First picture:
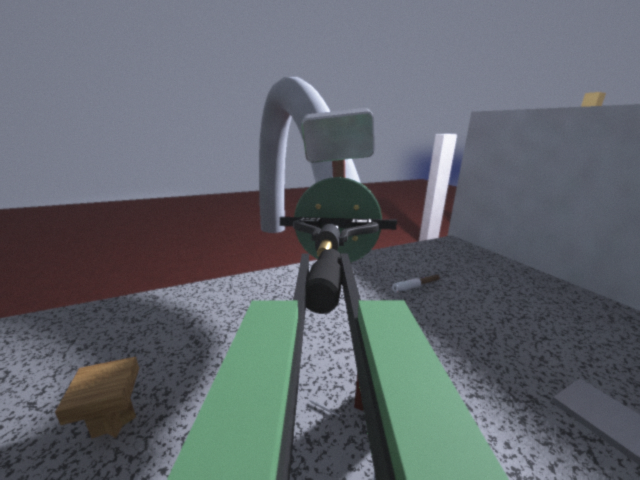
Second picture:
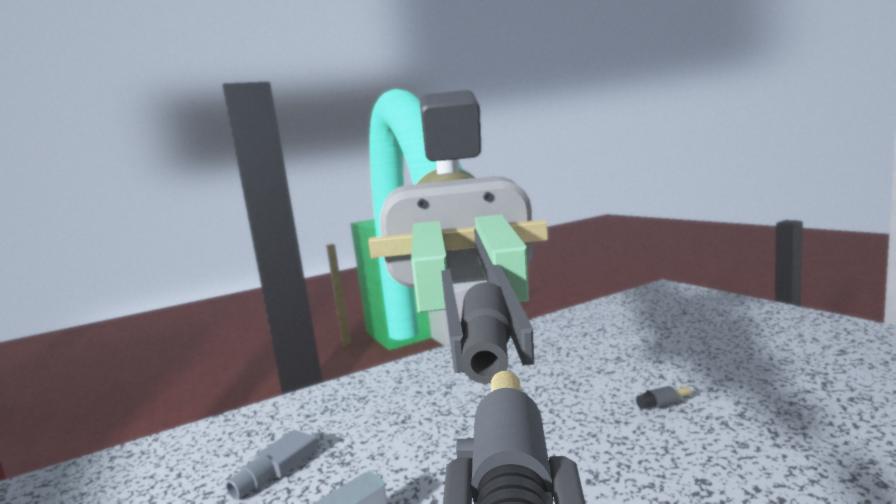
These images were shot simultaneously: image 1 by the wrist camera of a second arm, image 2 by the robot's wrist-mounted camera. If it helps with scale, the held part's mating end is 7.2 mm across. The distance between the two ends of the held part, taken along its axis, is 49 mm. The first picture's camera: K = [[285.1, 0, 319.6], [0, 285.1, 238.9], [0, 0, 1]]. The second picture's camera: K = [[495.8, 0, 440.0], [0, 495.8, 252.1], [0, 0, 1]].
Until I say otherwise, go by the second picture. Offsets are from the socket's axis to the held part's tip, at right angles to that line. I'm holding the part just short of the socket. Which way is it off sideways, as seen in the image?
Right.
